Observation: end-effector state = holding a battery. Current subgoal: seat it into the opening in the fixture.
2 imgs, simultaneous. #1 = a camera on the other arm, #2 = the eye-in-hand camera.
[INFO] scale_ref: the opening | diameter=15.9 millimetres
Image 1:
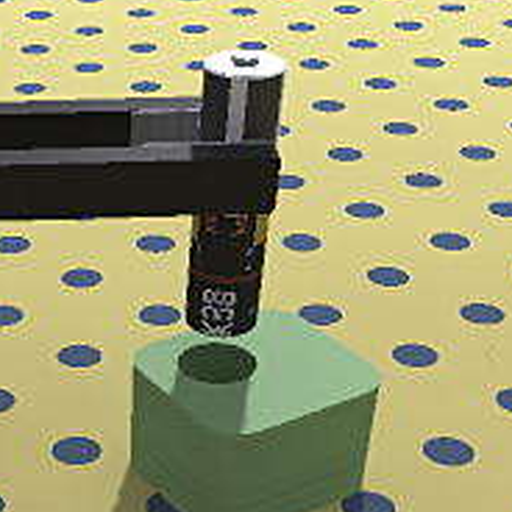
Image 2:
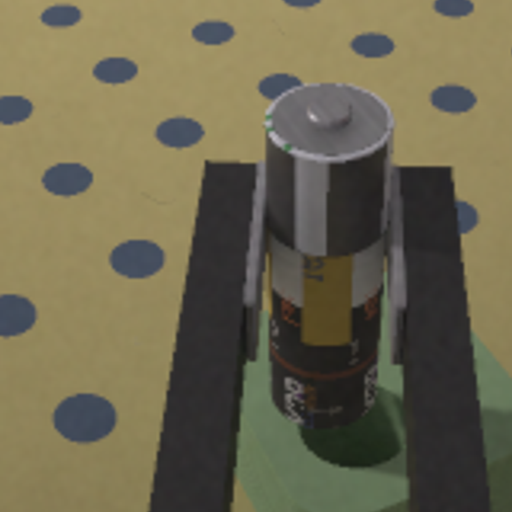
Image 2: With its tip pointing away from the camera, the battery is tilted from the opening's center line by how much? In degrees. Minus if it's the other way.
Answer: -1
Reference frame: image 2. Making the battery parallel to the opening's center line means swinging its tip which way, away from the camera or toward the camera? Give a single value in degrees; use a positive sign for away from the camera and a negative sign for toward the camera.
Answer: +1
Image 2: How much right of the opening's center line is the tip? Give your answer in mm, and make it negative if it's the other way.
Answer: -4.5
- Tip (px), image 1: (220, 320)
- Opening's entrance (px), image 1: (217, 362)
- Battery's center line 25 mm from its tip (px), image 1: (232, 200)
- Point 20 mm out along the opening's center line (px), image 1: (224, 270)
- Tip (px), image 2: (323, 390)
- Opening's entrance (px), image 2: (355, 423)
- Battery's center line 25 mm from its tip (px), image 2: (326, 271)
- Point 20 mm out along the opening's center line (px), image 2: (359, 338)
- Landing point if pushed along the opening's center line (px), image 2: (322, 418)
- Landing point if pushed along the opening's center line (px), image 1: (218, 351)
